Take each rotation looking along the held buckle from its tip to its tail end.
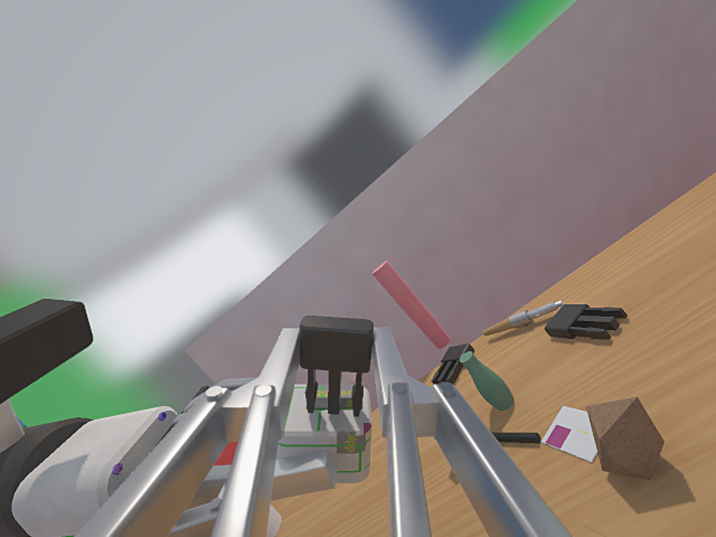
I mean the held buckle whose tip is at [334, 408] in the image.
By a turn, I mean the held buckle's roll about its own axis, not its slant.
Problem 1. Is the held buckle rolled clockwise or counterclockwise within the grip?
Counterclockwise
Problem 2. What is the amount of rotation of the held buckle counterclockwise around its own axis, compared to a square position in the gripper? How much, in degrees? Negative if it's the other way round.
4
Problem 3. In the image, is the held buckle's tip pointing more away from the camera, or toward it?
Away
